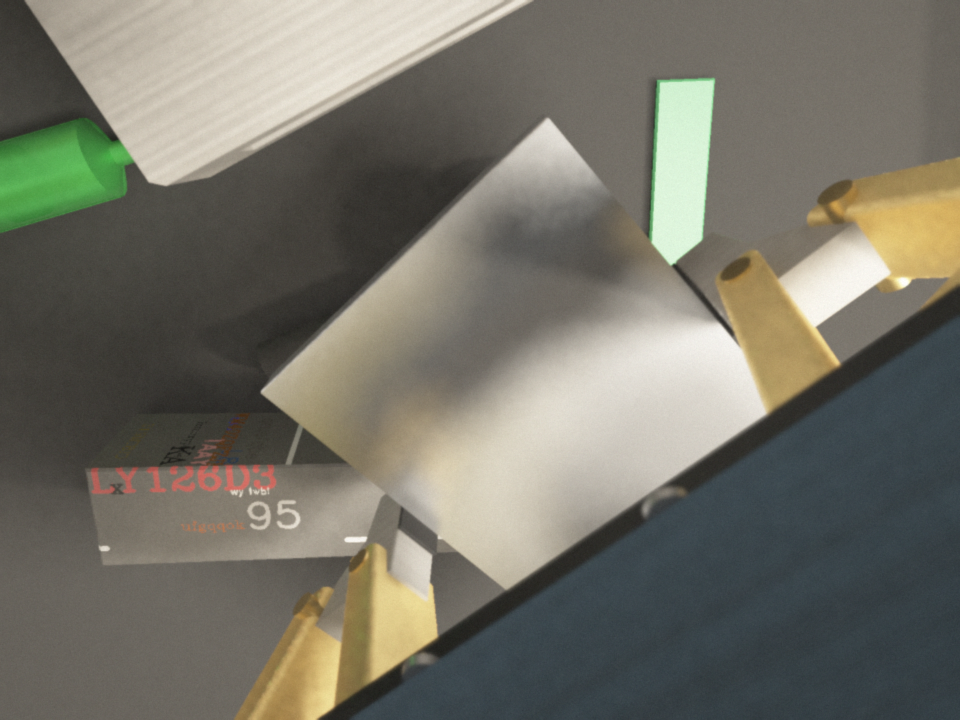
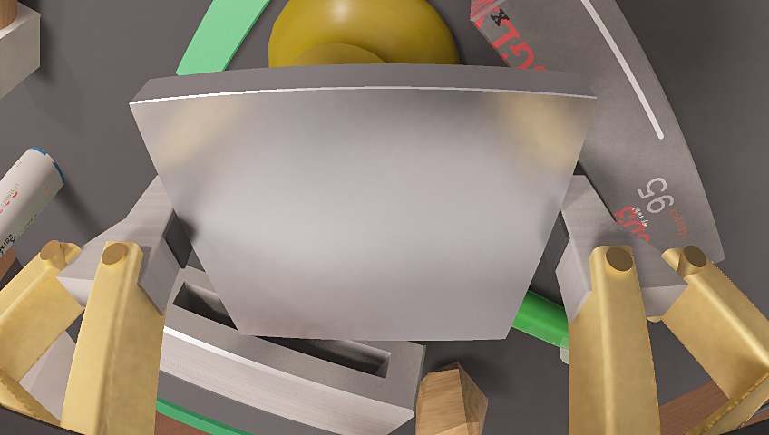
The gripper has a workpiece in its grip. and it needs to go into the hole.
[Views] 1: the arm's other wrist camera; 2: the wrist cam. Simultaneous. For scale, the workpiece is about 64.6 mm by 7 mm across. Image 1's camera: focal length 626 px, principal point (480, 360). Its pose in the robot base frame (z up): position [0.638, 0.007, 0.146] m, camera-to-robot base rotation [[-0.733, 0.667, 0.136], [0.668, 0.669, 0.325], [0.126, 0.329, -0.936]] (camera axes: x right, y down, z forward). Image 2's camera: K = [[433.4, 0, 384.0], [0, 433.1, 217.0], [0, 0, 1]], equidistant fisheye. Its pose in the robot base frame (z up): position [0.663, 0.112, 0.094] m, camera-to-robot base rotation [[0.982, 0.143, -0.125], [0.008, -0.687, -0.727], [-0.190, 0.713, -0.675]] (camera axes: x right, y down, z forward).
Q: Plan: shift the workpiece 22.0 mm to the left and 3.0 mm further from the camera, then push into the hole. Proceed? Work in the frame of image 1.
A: Not yet. That move goes the wrong way. Tilt the workpiece's rear end 17 degrees to the left, pivoting on its leading end. Turn it 10 degrees clockwise, as seen from its rear end. Shift the workpiece 22.0 mm to the right and 3.0 mm further from the camera. Then guide it straight in.
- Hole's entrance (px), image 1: (440, 44)
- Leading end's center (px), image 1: (392, 261)
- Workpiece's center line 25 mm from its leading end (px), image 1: (497, 363)
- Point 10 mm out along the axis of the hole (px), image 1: (470, 109)
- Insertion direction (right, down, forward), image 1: [-0.45, -0.82, -0.35]
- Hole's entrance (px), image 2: (280, 331)
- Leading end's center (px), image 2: (371, 328)
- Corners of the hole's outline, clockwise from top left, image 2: (184, 280), (391, 352), (385, 378), (172, 304)
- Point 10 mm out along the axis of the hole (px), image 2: (283, 316)
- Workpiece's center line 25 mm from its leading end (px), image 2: (366, 266)
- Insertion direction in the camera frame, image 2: [-0.27, 0.62, 0.73]
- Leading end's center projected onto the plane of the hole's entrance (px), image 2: (350, 362)
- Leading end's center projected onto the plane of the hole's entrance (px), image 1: (309, 114)

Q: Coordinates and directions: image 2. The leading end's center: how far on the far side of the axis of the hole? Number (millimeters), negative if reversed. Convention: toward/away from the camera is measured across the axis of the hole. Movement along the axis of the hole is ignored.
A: -1.6
